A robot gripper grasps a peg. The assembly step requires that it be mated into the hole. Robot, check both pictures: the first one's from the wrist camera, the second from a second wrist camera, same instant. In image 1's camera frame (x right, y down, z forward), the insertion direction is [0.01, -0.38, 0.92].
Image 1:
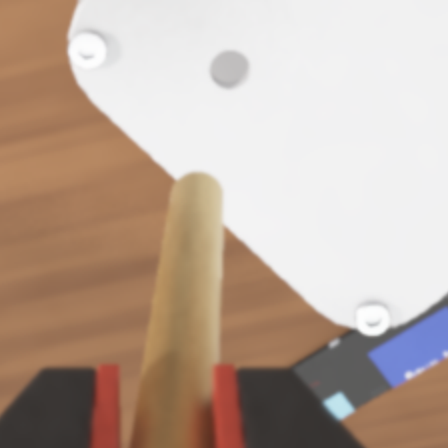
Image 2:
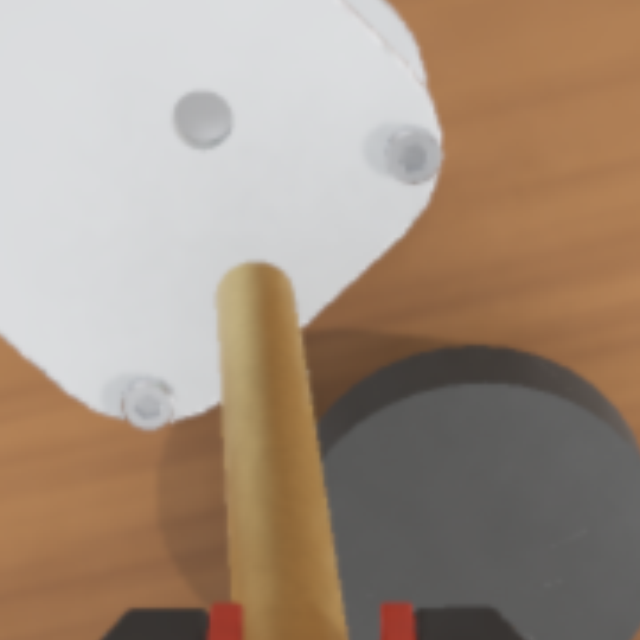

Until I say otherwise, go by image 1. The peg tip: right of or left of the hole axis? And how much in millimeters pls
Left, 6.0 mm

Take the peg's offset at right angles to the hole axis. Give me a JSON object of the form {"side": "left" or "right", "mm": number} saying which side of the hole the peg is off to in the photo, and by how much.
{"side": "left", "mm": 6.0}

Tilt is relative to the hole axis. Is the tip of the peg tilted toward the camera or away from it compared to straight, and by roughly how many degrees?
Away from the camera, 4.4°

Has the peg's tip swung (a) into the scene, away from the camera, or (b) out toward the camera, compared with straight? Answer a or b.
a

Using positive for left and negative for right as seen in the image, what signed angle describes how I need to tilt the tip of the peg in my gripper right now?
3.2°

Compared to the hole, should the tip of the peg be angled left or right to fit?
Left.

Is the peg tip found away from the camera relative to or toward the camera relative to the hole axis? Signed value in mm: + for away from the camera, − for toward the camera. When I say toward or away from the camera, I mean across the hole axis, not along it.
-1.1

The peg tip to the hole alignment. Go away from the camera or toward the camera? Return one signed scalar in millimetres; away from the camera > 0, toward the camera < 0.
1.1

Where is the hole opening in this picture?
(230, 69)

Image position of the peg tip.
(197, 194)

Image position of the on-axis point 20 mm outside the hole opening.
(239, 116)

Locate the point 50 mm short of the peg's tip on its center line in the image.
(173, 440)

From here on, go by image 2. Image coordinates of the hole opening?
(202, 120)

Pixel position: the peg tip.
(254, 293)

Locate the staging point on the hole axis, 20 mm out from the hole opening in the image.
(190, 183)

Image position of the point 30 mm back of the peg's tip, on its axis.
(278, 518)

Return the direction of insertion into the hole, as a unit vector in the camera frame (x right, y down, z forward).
[0.01, -0.38, 0.92]

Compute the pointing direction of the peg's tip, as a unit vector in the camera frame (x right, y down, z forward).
[-0.06, -0.44, 0.90]

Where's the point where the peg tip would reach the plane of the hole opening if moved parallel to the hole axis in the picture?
(265, 121)

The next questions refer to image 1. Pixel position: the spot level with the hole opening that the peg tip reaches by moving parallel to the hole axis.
(187, 68)
